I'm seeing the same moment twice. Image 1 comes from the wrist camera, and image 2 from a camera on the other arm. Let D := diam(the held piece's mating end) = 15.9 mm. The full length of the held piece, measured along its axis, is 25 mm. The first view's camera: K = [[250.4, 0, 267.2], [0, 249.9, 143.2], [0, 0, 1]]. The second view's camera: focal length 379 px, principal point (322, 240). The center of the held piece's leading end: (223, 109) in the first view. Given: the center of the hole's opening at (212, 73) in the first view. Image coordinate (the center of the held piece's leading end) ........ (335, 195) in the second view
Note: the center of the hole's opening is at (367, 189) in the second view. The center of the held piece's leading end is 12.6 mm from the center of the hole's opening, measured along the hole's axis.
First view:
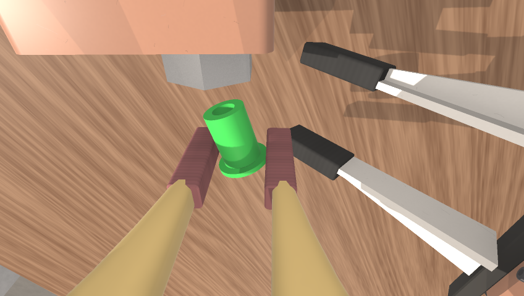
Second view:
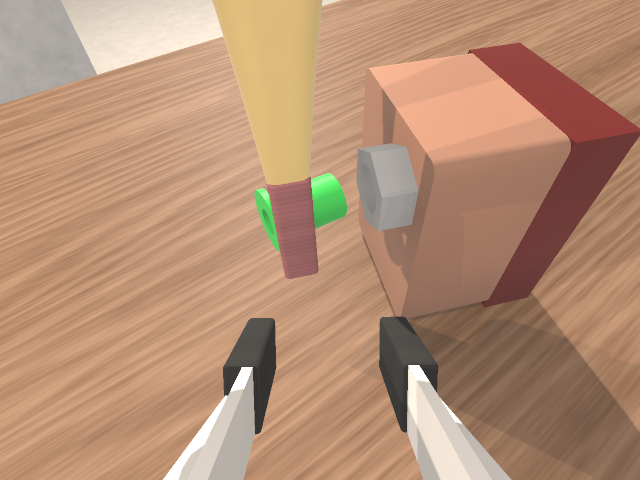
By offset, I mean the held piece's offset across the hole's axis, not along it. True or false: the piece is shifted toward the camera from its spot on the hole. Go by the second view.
True
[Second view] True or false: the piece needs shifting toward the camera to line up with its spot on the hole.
False
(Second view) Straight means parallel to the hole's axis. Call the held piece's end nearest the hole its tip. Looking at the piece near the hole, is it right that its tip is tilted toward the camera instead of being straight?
No
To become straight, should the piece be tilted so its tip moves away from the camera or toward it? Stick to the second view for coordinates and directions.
It should be tilted so its tip moves toward the camera.
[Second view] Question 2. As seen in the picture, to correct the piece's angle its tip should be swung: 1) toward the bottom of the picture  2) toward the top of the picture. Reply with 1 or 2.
1
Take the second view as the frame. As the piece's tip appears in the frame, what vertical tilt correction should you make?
Tip tilted down
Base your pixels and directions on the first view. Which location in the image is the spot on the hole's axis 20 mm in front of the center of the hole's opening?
(218, 123)
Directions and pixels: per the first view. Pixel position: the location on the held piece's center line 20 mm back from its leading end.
(240, 151)
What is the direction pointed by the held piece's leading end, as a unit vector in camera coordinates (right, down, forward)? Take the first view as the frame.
[-0.27, -0.81, -0.53]
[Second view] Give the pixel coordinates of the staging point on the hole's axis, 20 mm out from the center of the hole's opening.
(312, 199)
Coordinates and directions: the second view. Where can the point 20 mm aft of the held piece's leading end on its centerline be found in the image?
(281, 216)
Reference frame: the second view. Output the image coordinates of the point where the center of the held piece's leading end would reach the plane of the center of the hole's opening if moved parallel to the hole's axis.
(370, 189)
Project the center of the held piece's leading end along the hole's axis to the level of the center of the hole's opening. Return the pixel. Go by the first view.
(219, 76)
